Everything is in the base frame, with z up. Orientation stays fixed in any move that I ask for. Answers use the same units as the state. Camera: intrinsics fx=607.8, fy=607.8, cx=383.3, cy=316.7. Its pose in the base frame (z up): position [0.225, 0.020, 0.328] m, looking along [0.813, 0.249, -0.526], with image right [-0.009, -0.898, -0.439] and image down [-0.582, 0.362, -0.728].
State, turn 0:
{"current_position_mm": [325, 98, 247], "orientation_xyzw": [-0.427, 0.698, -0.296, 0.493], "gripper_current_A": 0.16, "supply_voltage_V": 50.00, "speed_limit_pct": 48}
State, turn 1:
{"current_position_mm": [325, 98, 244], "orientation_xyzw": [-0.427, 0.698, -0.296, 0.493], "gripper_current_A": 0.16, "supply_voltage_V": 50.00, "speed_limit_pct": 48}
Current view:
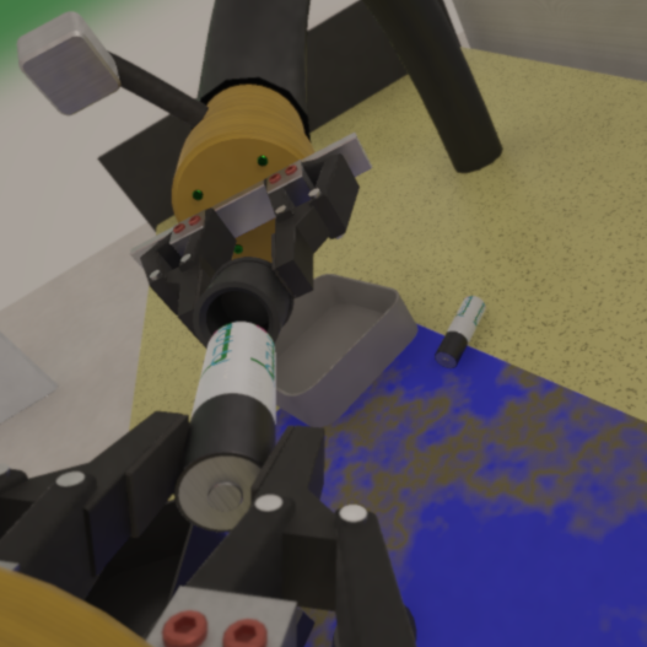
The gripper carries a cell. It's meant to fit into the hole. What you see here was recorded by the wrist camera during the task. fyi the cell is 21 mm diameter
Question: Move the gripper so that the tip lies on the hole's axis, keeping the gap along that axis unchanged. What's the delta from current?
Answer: [1, 2, 6]
